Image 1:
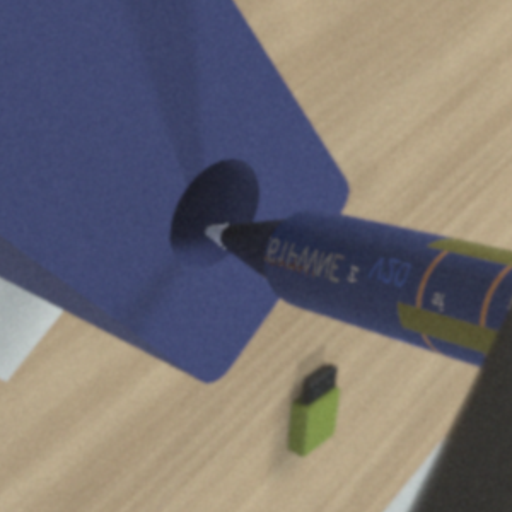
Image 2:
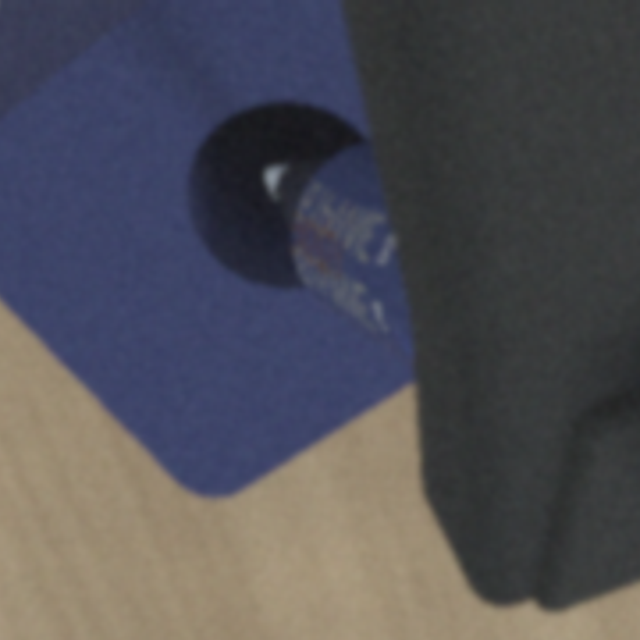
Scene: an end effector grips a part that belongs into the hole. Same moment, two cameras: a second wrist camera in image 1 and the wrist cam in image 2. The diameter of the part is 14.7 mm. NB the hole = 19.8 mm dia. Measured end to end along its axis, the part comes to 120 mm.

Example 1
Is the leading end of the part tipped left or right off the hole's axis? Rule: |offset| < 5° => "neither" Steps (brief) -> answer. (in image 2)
Leading end at (273,176)
20 mm back along its center line: (339,212)
If it were straight, that would be at (257,284)
The difference has a component of 70.8 px right
At about 11.37 px/mm, that's 70.8 / 11.37 = 6.2 mm
Its rear end leans asin(6.2 / 20) = 18° that way, so its leading end points left
Final answer: Left
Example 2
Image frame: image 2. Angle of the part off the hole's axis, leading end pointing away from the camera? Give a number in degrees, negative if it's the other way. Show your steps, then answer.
Leading end at (273,176)
20 mm back along its center line: (339,212)
If it were straight, that would be at (257,284)
The difference has a component of 70.5 px closer to the camera
At about 10.32 px/mm, that's 70.5 / 10.32 = 6.8 mm
Its rear end leans asin(6.8 / 20) = 20° that way, so its leading end points farther from the camera
Final answer: +20
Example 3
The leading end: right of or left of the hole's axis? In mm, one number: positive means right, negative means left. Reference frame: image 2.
-1.6
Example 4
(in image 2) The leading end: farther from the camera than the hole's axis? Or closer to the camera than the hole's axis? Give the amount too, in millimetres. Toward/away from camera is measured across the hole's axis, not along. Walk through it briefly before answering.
Image 2: leading end at (273,176), hole at (287,198)
Image 1: leading end at (210,231), hole at (216,214)
Let g be the gap along the axis, d the offset away from image 2's camera, and s the offset to the right in image 2
s ≈ -1.6 mm
In image 2 it looks -1.9 mm out along the axis: 0.47 g + 0.88 d + 0.01 s = -1.9
In image 1 it looks 0.3 mm out along the axis: 0.81 g + 0.51 d - 0.29 s = 0.3
Solving: g = 1.7 mm, d = -3.1 mm
Final answer: 3.1 mm closer
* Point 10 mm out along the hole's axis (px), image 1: (265,237)
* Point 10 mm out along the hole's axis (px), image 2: (280,251)
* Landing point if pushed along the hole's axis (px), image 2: (274,167)
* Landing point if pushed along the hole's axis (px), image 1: (201,227)
